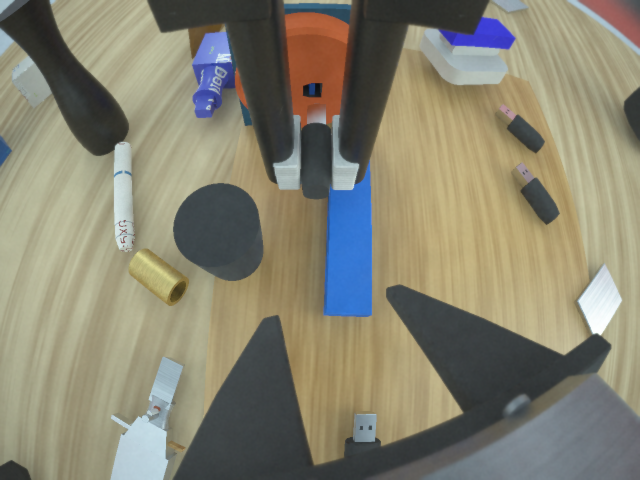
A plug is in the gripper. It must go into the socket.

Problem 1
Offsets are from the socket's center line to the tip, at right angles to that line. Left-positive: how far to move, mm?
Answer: 0.9 mm
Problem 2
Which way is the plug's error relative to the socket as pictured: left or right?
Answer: Right
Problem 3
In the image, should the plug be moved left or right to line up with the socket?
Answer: Left
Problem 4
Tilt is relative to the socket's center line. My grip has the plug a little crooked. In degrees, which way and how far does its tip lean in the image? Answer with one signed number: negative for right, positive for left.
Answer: -5°
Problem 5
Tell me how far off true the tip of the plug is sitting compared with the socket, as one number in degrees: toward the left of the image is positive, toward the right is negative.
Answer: -5°
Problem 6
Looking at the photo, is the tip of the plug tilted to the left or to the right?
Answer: To the right.
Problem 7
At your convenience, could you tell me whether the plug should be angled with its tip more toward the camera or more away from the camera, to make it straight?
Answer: Away
